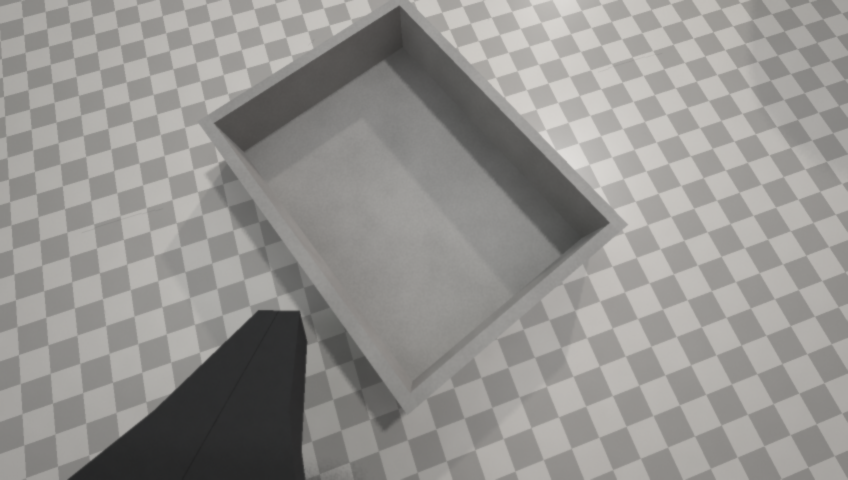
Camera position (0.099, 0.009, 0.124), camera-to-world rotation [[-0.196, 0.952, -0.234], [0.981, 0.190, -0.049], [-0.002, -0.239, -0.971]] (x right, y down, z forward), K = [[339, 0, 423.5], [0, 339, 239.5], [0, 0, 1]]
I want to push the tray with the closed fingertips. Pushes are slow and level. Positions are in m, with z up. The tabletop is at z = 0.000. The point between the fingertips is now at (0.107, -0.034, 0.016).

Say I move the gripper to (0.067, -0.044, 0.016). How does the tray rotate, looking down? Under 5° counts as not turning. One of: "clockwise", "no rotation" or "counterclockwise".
clockwise

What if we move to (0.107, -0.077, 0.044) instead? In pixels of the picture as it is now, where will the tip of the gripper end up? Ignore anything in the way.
(61, 287)
